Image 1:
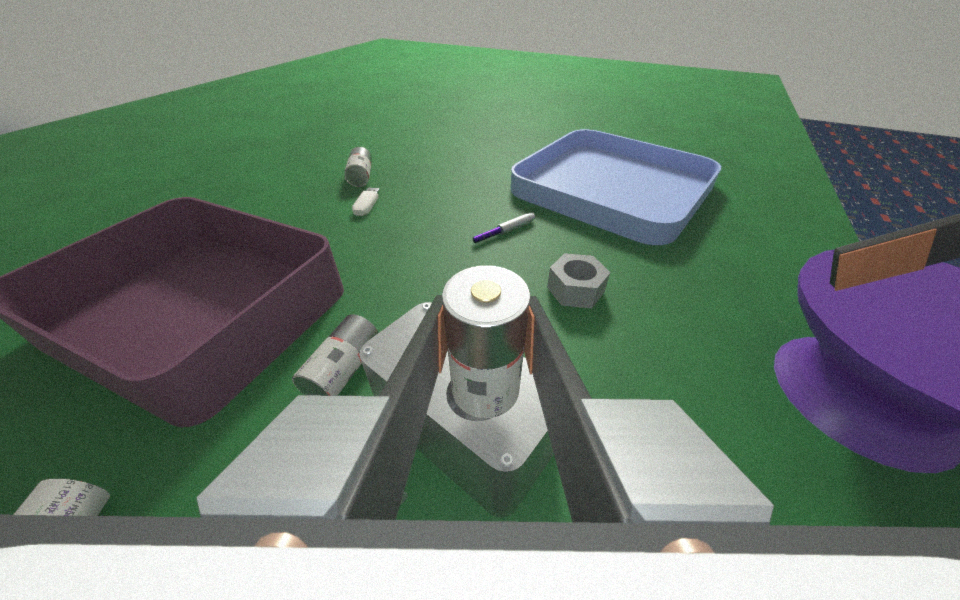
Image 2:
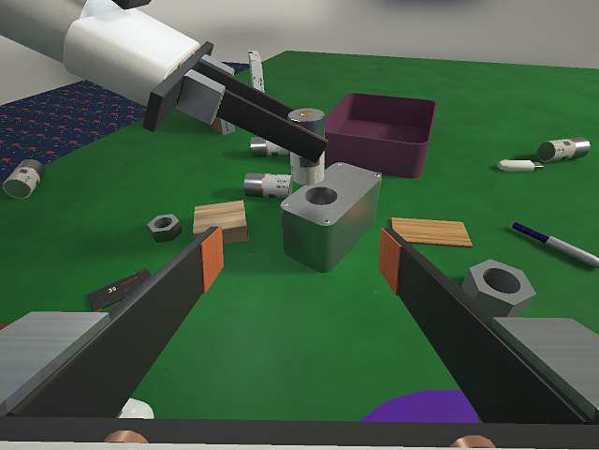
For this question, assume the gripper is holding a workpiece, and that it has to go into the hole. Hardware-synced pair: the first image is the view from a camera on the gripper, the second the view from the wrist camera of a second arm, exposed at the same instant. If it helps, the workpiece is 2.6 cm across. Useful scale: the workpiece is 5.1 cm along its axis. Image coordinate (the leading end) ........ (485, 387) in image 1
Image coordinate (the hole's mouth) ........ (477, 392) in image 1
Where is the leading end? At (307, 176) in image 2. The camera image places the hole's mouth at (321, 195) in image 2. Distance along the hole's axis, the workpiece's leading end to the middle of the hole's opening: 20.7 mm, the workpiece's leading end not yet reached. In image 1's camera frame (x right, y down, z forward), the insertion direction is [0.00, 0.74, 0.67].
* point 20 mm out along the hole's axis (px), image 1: (477, 364)
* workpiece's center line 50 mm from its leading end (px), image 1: (486, 292)
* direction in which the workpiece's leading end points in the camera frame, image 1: [0.00, 0.73, 0.68]
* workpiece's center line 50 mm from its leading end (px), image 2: (306, 114)
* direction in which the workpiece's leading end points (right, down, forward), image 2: [0.04, 0.78, 0.62]
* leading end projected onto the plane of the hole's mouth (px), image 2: (308, 198)
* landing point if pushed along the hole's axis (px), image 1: (485, 415)

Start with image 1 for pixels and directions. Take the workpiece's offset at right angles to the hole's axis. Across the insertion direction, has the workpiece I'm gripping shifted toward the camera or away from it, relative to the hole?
It has shifted toward the camera.
